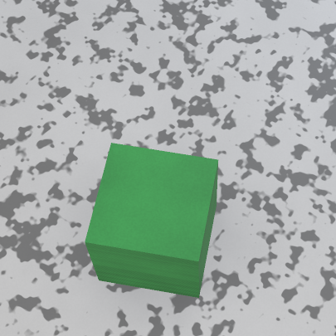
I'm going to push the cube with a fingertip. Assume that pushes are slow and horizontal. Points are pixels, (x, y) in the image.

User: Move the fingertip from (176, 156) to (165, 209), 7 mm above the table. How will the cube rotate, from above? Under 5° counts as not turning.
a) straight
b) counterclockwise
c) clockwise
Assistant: a
